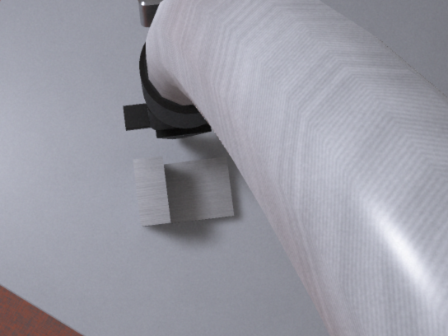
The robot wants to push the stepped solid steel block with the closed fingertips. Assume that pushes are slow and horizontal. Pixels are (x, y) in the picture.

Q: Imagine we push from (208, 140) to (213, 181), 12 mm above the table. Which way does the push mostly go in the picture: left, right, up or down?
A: down

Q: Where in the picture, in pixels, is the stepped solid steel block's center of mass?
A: (169, 192)

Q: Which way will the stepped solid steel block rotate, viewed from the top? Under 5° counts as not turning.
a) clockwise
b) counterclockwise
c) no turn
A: a
